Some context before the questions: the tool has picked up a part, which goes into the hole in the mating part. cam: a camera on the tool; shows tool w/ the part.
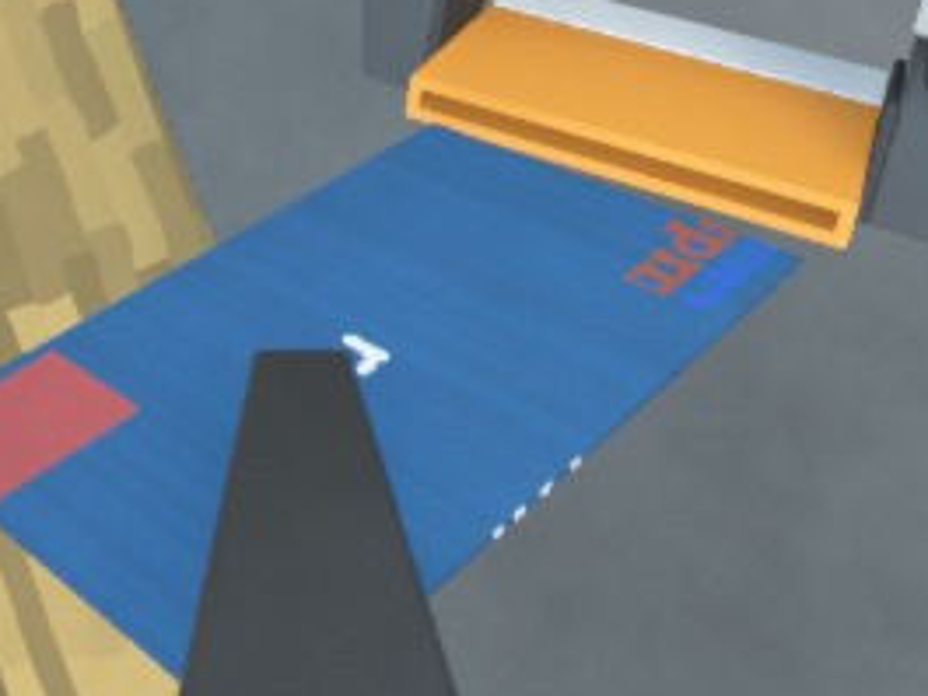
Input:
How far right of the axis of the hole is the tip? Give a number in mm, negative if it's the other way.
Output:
0.2
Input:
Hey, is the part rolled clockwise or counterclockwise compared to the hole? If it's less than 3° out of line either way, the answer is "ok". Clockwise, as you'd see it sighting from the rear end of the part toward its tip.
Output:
Counterclockwise
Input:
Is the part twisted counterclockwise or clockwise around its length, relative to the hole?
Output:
Counterclockwise
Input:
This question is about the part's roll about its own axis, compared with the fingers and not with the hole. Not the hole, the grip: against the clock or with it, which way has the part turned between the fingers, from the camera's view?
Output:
with
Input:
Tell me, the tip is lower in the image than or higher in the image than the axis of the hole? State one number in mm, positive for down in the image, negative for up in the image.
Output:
0.0
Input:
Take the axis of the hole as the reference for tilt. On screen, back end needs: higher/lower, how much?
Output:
Higher, 6°
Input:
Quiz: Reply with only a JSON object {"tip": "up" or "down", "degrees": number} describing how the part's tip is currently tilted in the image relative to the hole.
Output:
{"tip": "up", "degrees": 6}
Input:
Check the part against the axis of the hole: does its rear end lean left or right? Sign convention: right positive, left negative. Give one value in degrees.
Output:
-19
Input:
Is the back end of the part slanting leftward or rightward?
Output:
It slants leftward.
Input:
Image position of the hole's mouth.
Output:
x=616, y=157
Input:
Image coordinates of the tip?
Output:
x=600, y=185
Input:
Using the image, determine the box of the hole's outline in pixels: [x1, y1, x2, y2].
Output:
[418, 89, 840, 232]
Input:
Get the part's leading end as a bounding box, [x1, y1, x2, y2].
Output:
[443, 124, 792, 259]
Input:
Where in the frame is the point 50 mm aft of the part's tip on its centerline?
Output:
x=328, y=372
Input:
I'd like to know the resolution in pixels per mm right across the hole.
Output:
7.7
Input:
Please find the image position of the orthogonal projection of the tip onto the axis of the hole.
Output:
x=599, y=184
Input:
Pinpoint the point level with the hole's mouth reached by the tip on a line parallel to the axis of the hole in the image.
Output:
x=618, y=157
